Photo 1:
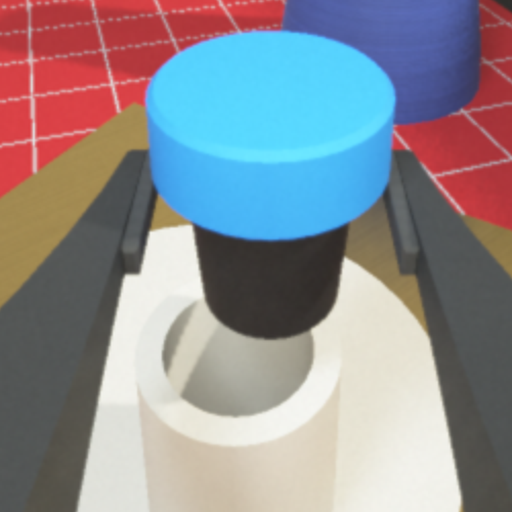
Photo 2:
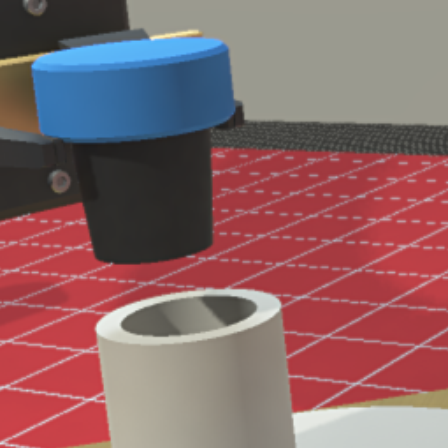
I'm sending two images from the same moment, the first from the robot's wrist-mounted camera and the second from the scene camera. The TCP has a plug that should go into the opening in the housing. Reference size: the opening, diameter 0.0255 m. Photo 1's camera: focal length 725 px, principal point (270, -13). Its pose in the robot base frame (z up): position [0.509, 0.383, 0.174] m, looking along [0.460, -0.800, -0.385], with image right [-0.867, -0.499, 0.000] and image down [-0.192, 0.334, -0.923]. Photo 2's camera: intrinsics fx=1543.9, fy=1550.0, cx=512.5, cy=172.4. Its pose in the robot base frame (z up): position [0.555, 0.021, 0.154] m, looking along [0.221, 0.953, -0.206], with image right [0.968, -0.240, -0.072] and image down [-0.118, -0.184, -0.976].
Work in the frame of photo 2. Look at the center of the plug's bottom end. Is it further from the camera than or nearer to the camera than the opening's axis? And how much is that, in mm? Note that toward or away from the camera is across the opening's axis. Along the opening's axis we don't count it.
2.3 mm nearer
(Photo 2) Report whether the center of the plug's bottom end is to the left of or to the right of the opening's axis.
Left
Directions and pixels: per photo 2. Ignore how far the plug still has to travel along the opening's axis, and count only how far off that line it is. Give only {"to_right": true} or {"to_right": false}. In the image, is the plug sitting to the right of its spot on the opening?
{"to_right": false}
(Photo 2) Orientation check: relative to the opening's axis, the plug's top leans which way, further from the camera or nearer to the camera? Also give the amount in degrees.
0°
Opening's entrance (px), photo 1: (238, 346)
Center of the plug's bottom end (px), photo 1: (270, 283)
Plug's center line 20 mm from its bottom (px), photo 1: (270, 180)
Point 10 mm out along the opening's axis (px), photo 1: (237, 301)
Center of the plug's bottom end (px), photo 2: (154, 248)
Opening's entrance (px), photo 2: (189, 315)
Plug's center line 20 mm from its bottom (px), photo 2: (141, 141)
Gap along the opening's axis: 14.2 mm
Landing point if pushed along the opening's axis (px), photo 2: (163, 322)
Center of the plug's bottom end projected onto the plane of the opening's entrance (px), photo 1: (270, 348)
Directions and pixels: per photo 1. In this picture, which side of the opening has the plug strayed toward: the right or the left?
It has strayed toward the right.
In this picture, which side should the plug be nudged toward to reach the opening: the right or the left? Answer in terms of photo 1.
It should be nudged toward the left.
